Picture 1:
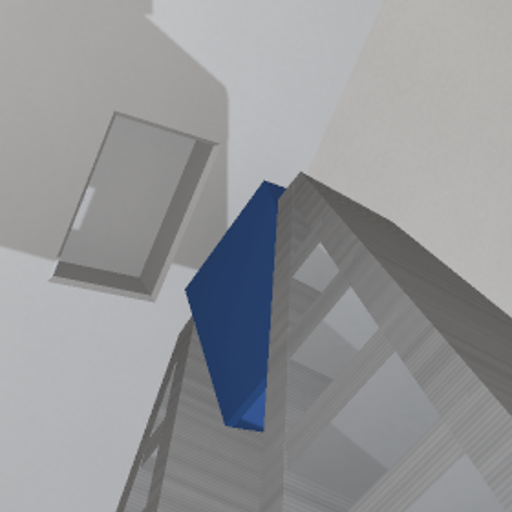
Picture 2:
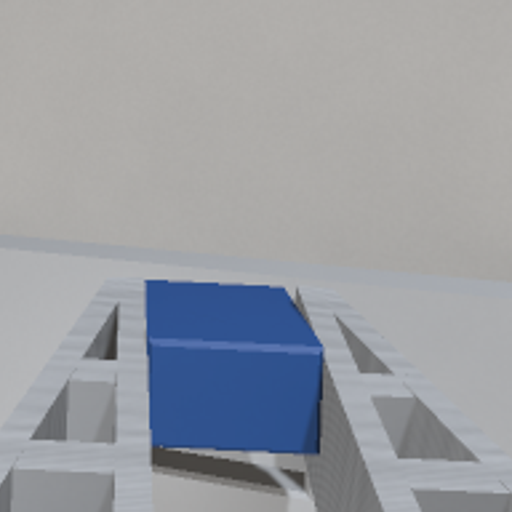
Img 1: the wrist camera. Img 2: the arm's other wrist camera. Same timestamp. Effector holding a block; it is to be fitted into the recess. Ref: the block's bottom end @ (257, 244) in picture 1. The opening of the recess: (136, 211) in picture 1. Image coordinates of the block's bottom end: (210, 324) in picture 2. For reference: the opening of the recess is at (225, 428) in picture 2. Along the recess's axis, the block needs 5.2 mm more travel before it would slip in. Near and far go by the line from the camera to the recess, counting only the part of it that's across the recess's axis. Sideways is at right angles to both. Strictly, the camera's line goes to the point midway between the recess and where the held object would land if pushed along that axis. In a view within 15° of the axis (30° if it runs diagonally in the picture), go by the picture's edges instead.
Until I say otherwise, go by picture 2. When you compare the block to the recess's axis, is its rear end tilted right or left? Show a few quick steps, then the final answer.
Leading end at (210, 324)
20 mm back along its center line: (229, 384)
If it were straight, that would be at (177, 379)
The difference has a component of 49.9 px right
At about 8.83 px/mm, that's 49.9 / 8.83 = 5.7 mm
Its rear end leans asin(5.7 / 20) = 17° that way, so its leading end points left
=> right
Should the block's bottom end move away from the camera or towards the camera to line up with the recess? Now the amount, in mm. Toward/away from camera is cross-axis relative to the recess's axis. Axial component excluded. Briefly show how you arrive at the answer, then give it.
Picture 2: leading end at (210, 324), recess at (225, 428)
Picture 1: leading end at (257, 244), recess at (136, 211)
Let g be the gap along the axis, d the offset away from picture 2's camera, and s the offset to the right in picture 2
s ≈ -8.2 mm
In picture 2 it looks -11.0 mm out along the axis: 0.45 g + 0.89 d + 0.06 s = -11.0
In picture 1 it looks 13.7 mm out along the axis: 0.49 g - 0.86 d + 0.14 s = 13.7
Solving: g = 5.1 mm, d = -14.4 mm
=> 14.4 mm away
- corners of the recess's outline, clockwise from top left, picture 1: (117, 116), (215, 147), (152, 297), (53, 278)
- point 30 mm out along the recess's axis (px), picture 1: (223, 325)
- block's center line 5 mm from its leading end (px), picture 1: (268, 269)
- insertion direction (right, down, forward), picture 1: [-0.41, -0.33, 0.85]
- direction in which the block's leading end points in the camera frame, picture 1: [-0.26, -0.59, 0.76]
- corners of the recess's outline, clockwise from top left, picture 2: (151, 366), (305, 388), (305, 495), (149, 467)
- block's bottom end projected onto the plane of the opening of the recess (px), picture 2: (217, 313)
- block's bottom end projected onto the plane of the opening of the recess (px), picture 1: (242, 229)
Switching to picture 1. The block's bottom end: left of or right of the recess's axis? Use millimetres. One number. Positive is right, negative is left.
9.3
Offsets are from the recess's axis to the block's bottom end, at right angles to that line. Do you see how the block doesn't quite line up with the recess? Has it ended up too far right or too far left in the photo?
It's ended up too far right.
